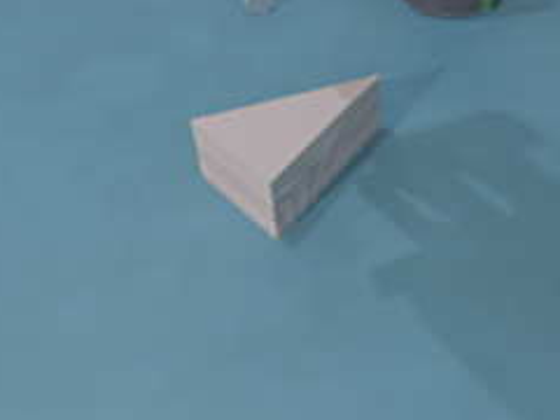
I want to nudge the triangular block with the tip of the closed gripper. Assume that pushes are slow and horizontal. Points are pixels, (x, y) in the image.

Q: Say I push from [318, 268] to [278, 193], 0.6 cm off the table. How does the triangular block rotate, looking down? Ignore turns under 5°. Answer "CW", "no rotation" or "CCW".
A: CW
